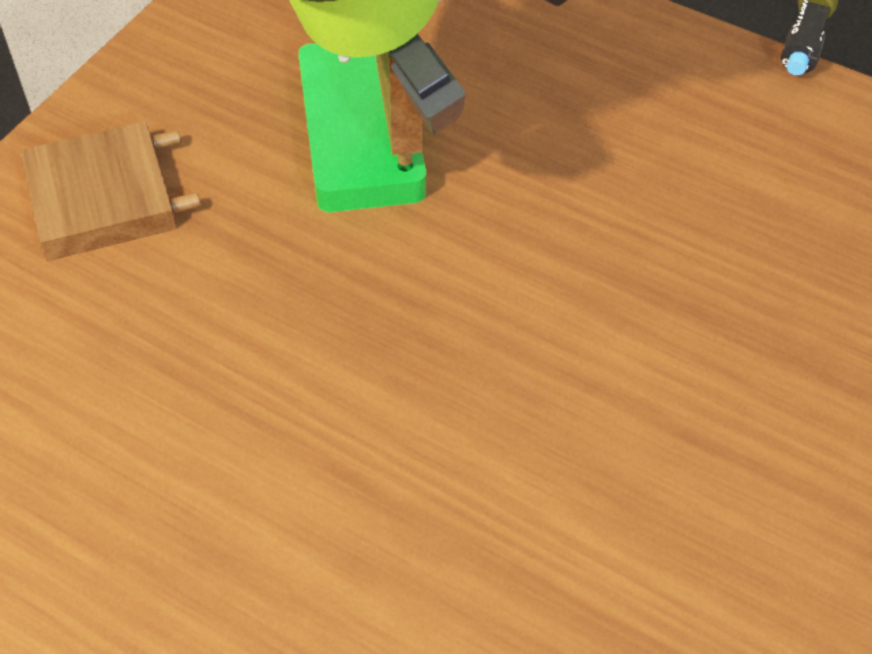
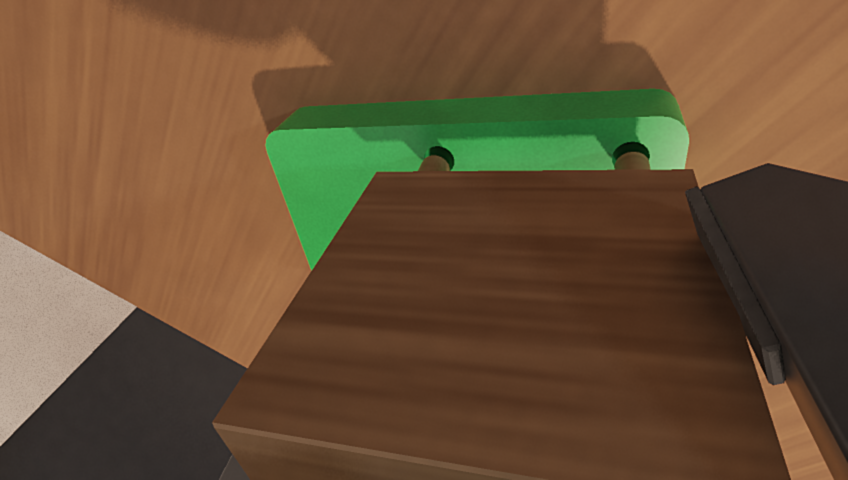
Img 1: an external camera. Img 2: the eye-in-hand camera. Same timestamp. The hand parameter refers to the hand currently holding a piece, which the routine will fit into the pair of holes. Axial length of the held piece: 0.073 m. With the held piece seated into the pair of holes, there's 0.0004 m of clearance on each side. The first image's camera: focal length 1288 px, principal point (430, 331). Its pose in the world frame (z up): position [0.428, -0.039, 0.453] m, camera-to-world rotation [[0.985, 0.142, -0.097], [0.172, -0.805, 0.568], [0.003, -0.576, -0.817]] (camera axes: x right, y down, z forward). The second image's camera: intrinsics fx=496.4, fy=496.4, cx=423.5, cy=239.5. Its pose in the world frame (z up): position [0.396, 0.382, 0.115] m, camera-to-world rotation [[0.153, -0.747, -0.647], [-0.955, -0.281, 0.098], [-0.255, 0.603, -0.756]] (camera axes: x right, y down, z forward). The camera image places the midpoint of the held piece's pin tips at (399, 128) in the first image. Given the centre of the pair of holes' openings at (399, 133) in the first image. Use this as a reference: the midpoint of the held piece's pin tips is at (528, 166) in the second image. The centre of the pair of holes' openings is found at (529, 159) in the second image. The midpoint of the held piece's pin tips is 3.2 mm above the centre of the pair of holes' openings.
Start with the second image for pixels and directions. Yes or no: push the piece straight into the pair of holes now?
Yes. It's lined up and straight, so slide it straight in.
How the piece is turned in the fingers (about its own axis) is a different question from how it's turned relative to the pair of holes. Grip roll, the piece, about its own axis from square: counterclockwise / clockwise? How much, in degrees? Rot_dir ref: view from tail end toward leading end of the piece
clockwise, 22 degrees
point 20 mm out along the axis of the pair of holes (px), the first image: (398, 102)
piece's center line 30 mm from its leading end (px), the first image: (398, 80)
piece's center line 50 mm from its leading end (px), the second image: (494, 340)
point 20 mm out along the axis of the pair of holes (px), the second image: (519, 209)
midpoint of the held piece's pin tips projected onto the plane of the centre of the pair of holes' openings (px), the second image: (529, 159)
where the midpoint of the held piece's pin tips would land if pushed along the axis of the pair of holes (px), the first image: (399, 133)
